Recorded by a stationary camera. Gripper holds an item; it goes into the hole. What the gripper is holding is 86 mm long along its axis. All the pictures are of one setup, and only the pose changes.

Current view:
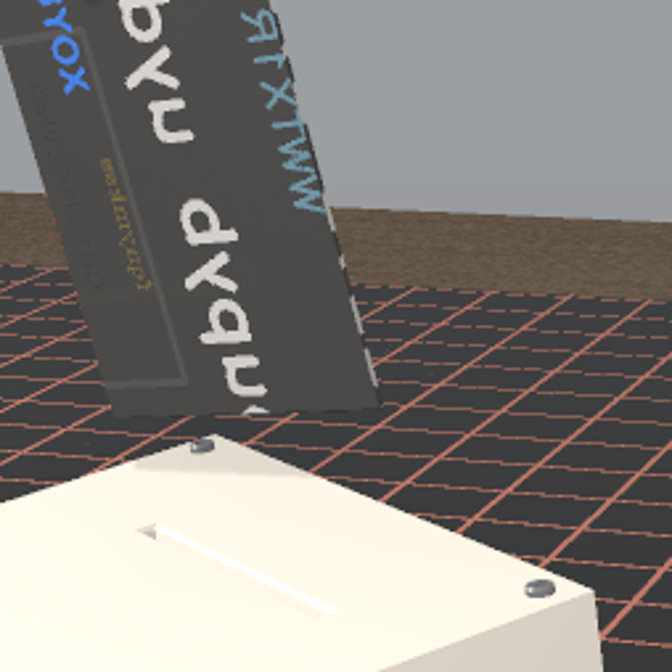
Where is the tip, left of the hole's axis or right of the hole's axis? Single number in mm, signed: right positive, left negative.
5.6
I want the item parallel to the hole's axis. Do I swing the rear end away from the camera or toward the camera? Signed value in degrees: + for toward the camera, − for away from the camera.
2
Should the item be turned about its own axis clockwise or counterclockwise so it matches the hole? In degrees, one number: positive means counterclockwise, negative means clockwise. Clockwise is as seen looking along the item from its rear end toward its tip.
-21
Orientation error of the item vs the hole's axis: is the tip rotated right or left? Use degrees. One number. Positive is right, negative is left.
7
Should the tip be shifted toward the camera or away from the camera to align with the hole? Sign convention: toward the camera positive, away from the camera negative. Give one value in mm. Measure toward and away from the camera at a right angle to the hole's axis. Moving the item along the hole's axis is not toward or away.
2.0
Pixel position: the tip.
[243, 413]
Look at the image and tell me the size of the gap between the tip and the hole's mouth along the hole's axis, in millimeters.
23.5

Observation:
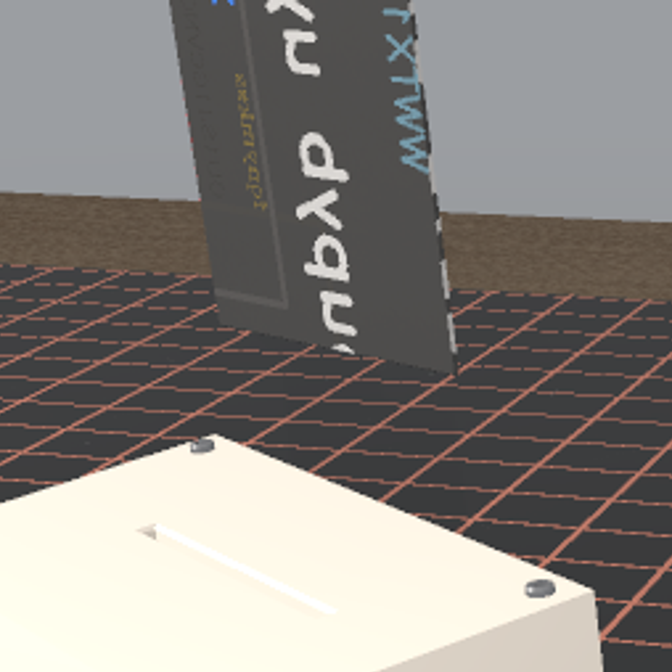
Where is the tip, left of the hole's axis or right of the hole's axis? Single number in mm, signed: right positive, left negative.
20.6
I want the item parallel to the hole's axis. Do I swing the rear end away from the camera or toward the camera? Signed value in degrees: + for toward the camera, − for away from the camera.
-1
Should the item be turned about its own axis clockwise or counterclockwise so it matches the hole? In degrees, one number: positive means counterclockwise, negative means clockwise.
-10
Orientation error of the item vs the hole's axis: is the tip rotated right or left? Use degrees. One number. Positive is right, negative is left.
0
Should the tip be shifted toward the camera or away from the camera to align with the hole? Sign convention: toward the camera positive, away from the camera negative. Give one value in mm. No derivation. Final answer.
6.3
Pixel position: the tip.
[334, 348]
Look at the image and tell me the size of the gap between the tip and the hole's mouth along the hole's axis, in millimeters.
30.1

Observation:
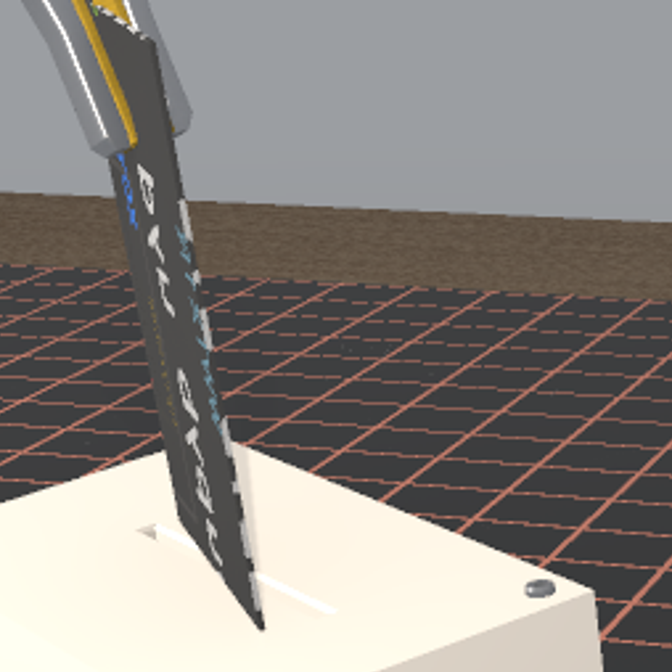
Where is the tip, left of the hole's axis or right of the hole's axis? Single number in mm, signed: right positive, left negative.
-1.8
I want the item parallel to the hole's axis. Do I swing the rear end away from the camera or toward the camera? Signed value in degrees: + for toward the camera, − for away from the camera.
0
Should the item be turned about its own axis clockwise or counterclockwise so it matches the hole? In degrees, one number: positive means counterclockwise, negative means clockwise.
16
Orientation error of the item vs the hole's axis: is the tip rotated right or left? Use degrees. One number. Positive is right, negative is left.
1
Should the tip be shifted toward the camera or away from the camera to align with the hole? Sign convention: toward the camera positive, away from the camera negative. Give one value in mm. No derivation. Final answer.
-1.9
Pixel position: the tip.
[220, 573]
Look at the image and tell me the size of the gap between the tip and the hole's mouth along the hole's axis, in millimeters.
0.2
